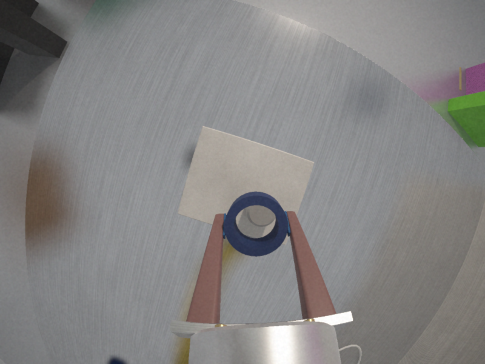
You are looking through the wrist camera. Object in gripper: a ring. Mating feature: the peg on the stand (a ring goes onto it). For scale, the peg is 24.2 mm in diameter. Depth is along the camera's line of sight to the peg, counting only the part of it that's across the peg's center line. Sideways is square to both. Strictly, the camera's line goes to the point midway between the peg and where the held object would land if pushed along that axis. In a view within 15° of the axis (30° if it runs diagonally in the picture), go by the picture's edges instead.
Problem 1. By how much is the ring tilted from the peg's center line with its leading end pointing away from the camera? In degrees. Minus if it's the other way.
2

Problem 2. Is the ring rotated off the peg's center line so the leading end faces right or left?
right

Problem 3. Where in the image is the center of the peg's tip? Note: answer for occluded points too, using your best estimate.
(262, 212)

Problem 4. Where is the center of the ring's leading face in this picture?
(255, 219)

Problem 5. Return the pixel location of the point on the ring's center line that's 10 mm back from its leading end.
(256, 223)

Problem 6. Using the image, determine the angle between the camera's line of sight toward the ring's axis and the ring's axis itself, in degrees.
15

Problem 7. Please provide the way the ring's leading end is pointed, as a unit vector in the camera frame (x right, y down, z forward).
[0.05, -0.09, 0.99]

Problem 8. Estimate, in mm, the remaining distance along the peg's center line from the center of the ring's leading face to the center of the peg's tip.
Can't tell exactly at this size: roughly 12 to 30 mm. A closer look would help.

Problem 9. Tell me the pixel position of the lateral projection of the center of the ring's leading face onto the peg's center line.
(265, 219)

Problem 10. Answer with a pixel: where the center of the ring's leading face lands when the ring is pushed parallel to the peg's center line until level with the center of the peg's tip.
(253, 213)

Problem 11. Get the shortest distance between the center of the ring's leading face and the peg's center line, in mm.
6.8

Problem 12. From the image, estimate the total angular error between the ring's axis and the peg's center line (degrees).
5
